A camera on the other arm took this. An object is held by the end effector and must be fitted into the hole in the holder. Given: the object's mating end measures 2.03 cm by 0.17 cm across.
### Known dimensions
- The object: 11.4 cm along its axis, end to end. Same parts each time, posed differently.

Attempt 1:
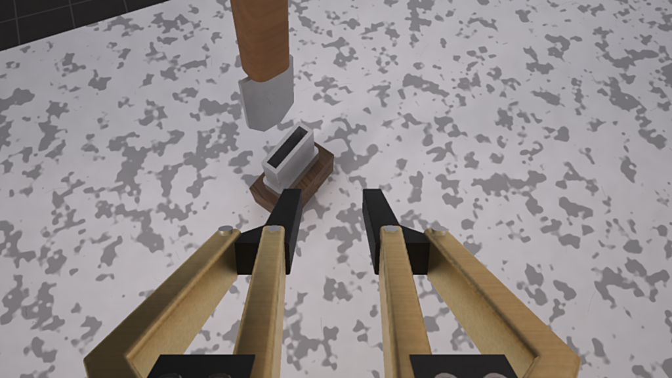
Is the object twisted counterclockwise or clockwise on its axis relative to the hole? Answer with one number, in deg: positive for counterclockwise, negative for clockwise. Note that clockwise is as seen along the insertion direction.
-15
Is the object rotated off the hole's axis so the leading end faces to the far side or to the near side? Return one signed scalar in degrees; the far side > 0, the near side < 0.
-3
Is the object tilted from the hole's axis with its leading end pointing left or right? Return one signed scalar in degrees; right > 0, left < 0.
-4
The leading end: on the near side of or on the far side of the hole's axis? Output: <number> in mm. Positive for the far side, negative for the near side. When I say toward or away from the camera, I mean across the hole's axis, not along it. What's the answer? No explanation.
-4.8
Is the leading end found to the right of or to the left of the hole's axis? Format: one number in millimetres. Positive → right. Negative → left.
-4.7
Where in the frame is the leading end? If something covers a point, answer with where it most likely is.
(272, 126)
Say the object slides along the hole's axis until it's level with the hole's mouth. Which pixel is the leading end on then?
(279, 157)
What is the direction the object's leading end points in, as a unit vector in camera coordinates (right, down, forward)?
[-0.08, 0.43, 0.90]

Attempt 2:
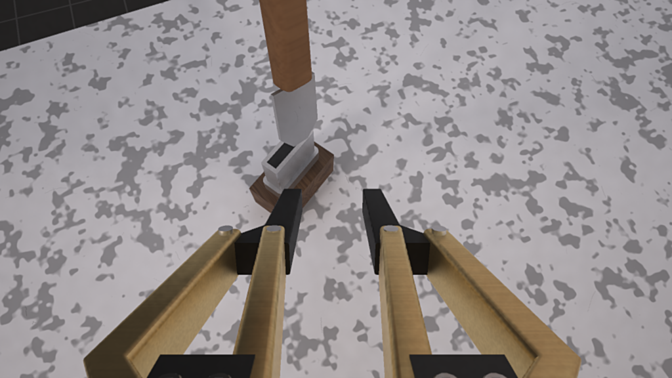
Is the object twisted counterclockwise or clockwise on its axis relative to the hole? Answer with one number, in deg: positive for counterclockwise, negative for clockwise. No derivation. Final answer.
-11
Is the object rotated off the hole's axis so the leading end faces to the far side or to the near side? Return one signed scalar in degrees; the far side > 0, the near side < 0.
-16
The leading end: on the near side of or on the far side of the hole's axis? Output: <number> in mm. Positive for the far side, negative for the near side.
-2.4
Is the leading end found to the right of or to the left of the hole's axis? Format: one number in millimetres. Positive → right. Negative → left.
6.0
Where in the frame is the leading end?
(300, 141)
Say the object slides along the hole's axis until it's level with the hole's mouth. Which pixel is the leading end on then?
(301, 149)
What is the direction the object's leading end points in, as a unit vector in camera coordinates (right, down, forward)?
[0.02, 0.61, 0.79]
